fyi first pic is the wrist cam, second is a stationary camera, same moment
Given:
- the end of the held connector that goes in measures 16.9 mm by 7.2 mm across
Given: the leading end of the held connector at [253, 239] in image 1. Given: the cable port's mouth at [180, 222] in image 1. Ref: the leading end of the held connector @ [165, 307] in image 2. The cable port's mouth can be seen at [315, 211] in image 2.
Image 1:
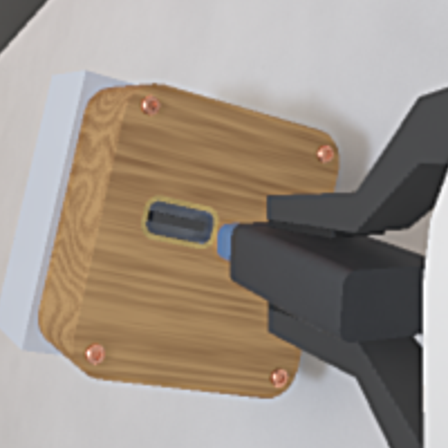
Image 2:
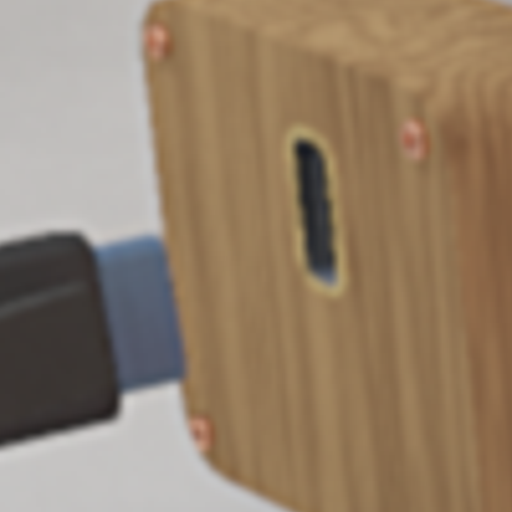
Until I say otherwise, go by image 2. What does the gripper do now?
Tilt the held connector's back end 3.3° toward the bottom of the picture and 4.0° to the near side, pivoting on its tip. Roll it 13.2° clockwise, as seen from its back end. Shift the held connector 6 mm toward the top of the picture and 2 mm to the near side. Then push it straight in.
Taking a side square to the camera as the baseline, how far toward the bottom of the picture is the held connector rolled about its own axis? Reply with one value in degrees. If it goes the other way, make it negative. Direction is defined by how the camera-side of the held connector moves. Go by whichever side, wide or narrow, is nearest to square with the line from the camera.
6.9
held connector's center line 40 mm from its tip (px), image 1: [386, 298]
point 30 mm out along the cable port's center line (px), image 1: [255, 243]
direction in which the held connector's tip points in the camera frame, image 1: [-0.35, -0.10, 0.93]
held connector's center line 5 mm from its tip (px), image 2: [124, 316]
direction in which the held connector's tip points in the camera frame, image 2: [0.88, -0.20, 0.43]
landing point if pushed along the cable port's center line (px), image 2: [322, 260]
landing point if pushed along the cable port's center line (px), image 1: [202, 225]
